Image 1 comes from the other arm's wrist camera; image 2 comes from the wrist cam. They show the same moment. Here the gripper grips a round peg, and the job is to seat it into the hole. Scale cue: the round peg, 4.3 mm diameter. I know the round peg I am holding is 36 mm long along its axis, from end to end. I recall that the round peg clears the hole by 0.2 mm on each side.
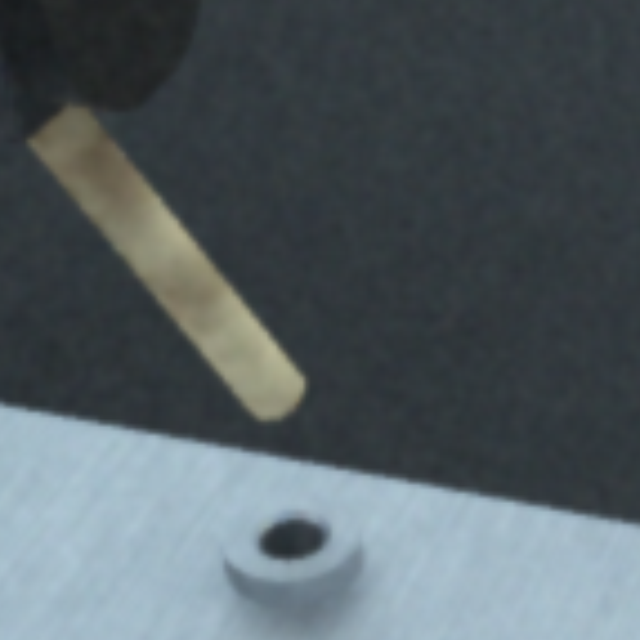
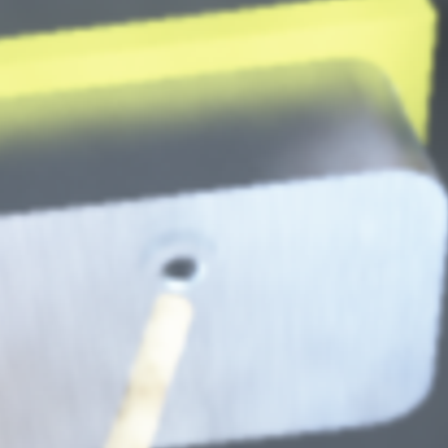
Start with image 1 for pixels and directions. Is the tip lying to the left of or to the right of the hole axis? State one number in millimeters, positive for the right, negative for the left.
+0.6
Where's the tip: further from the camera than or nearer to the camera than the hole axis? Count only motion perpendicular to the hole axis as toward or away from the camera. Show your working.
Image 1: tip at (284, 403), hole at (291, 534)
Image 2: tip at (175, 299), hole at (181, 272)
Let g be the gap along the axis, d the offset away from image 1's camera, and s the offset to the right in image 1
s ≈ 0.6 mm
In image 1 it looks 9.3 mm out along the axis: 0.77 g + 0.64 d = 9.3
In image 2 it looks 3.0 mm out along the axis: 0.72 g - 0.63 d - 0.28 s = 3.0
Solving: g = 8.3 mm, d = 4.5 mm
So: Further
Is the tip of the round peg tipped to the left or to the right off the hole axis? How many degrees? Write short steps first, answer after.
Tip at (284, 403)
20 mm back along its center line: (122, 204)
If it were straight, that would be at (254, 163)
The difference has a component of 137.2 px to the left
At about 15.2 px/mm, that's 137.2 / 15.2 = 9.0 mm
Its back end leans asin(9.0 / 20) = 27° that way, so its tip points to the right
So: Right, 27°
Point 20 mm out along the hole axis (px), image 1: (262, 306)
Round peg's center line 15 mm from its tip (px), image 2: (137, 414)
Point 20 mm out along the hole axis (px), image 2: (203, 401)
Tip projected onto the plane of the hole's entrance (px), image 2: (167, 249)
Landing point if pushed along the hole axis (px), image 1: (295, 495)
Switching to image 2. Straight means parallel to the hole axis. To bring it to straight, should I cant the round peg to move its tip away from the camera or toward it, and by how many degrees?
Tip away from the camera, 11°
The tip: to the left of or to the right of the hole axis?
Left
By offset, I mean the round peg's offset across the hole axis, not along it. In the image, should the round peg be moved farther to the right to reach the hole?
Yes
